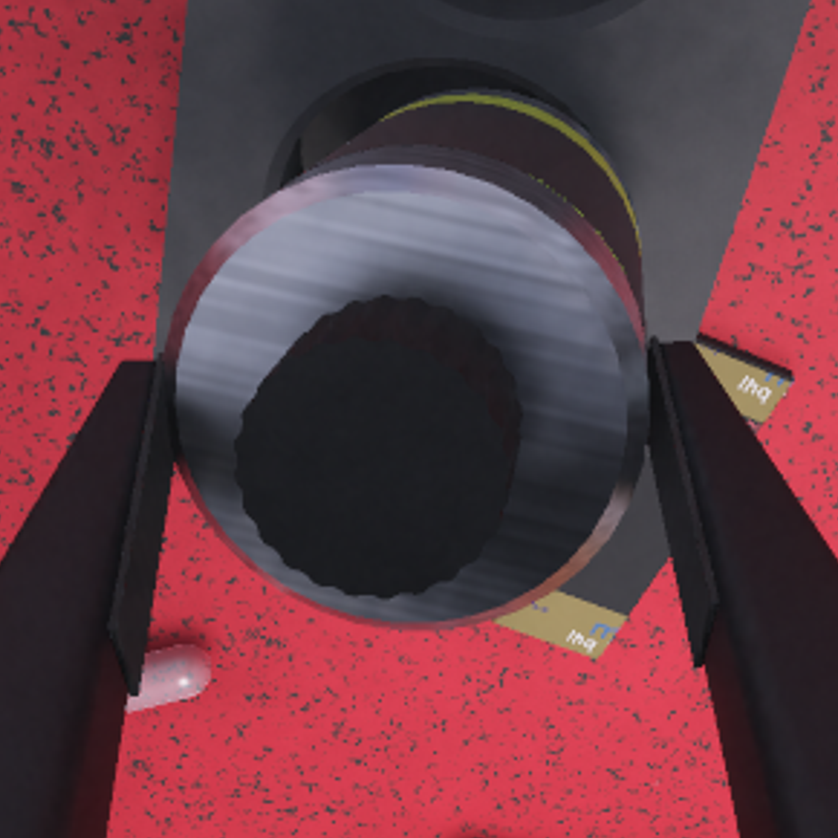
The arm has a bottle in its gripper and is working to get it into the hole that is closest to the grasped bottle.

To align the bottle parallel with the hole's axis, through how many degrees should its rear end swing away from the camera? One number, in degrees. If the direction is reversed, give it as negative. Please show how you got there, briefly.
Leading end at (479,245)
50 mm back along its center line: (424,359)
If it were straight, that would be at (468,471)
The difference has a component of 96.9 px closer to the camera
At about 7.94 px/mm, that's 96.9 / 7.94 = 12.2 mm
Its rear end leans asin(12.2 / 50) = 14° that way, so its leading end points farther from the camera
Answer: 14
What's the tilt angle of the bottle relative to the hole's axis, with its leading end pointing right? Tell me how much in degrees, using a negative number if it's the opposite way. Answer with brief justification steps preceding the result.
Leading end at (479,245)
50 mm back along its center line: (424,359)
If it were straight, that would be at (468,471)
The difference has a component of 53.0 px left
At about 9.72 px/mm, that's 53.0 / 9.72 = 5.5 mm
Its rear end leans asin(5.5 / 50) = 6° that way, so its leading end points right
Answer: 6
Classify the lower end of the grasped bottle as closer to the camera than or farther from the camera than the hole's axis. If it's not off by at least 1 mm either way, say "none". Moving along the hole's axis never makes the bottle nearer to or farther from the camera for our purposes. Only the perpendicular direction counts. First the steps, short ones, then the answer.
Leading end at (479,245), hole at (441,228)
Gap along the axis ≈ 5.6 mm
Pushed straight in, it lands at (480,227)
Its miss has a component of 3.6 px closer to the camera
Scale that way ≈ 6.15 px/mm
Offset = 3.6 / 6.15 = 0.6 mm
Answer: none
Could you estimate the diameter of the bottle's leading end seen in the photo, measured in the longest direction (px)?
289
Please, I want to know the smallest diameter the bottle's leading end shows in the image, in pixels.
277
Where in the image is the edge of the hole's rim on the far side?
(431,365)
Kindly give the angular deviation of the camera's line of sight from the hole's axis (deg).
27
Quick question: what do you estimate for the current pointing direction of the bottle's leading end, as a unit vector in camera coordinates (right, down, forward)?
[0.11, -0.23, 0.97]
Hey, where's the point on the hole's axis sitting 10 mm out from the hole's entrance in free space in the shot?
(437,261)
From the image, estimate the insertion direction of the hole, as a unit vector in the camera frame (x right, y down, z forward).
[0.02, -0.47, 0.88]
